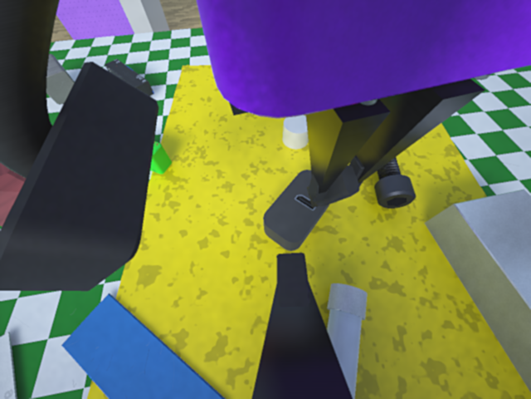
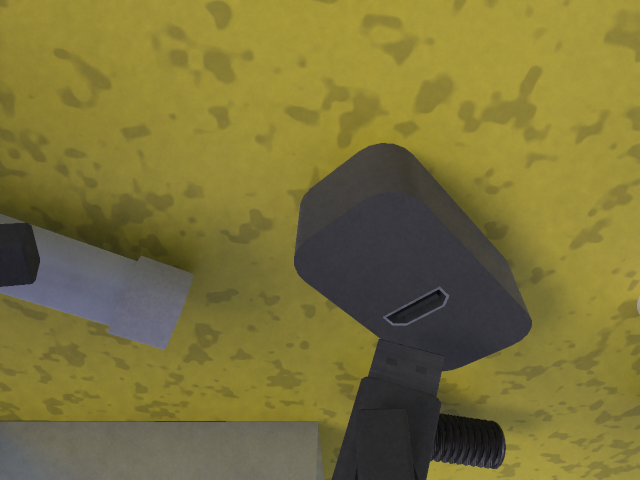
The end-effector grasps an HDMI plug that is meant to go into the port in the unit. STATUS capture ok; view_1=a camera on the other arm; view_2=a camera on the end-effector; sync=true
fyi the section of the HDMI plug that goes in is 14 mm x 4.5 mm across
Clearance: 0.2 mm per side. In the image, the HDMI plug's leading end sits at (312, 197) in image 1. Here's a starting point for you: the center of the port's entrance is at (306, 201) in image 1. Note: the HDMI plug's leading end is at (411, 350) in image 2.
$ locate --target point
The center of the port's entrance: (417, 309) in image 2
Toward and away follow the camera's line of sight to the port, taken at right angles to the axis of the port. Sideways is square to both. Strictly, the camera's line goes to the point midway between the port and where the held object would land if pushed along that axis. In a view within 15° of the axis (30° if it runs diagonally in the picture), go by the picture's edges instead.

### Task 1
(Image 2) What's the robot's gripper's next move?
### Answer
Tilt the HDMI plug's back end 21° right and 14° closer to the camera, pivoting on its leading end. Roll it 36° counterclockwise, as seen from its back end. Move the HDMI plug 2.8 mm right and 1.5 mm closer to the camera. Then slide it straight in.

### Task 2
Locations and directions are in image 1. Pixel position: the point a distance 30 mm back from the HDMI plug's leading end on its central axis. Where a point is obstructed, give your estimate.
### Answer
(341, 183)

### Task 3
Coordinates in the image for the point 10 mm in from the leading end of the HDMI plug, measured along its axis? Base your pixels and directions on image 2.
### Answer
(399, 396)

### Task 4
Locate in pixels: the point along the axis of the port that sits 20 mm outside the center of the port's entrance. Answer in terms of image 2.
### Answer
(431, 388)

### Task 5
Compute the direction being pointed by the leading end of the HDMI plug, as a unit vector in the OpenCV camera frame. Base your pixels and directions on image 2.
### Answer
[0.32, -0.81, 0.49]

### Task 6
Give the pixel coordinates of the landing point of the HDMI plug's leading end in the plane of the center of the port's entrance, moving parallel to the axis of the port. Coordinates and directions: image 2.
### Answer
(406, 314)

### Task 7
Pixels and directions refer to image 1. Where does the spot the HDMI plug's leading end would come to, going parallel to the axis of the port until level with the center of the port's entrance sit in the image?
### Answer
(309, 204)
